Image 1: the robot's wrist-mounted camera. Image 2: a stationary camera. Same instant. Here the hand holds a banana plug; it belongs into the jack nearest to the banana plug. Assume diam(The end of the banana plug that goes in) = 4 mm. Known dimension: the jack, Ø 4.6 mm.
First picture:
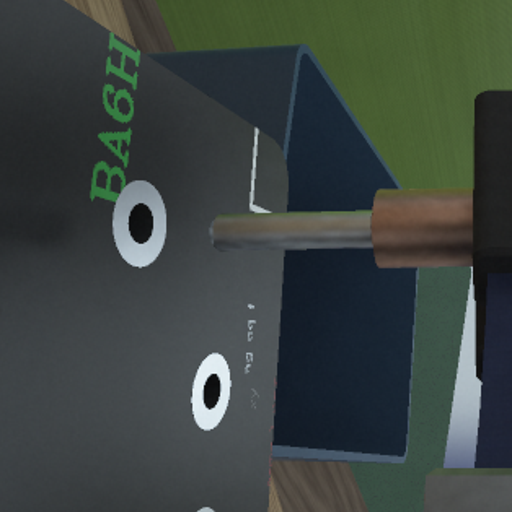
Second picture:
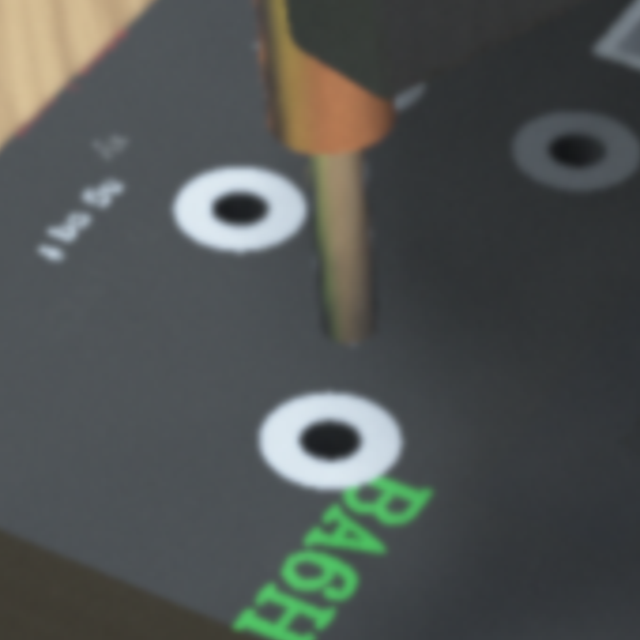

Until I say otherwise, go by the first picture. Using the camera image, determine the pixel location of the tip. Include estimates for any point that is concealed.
(215, 232)

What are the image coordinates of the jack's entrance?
(140, 223)

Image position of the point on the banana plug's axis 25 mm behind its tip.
(444, 227)

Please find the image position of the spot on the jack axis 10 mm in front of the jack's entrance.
(225, 221)

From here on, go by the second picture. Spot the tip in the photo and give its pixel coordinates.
(350, 332)

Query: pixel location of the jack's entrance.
(330, 440)

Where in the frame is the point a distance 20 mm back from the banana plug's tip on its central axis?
(329, 90)

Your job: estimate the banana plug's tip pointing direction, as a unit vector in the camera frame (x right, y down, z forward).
[0.11, 0.77, 0.63]

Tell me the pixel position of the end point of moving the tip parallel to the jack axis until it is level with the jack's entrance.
(347, 432)

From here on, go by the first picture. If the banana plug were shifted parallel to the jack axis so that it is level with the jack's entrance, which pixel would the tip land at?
(136, 234)

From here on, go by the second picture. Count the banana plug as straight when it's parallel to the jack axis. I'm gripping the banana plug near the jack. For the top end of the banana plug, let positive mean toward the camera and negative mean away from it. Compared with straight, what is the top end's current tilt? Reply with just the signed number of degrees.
-2

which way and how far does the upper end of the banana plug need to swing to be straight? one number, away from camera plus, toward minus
-2°

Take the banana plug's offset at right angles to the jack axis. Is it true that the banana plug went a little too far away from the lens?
Yes

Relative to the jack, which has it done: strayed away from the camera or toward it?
away

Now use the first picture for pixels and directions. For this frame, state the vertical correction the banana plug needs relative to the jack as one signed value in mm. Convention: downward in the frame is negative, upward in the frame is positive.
+1.2 mm

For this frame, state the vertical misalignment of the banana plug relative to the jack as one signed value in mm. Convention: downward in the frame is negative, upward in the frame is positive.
-1.2 mm

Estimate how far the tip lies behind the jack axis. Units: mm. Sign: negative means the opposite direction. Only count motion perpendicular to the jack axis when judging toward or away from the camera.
-0.9
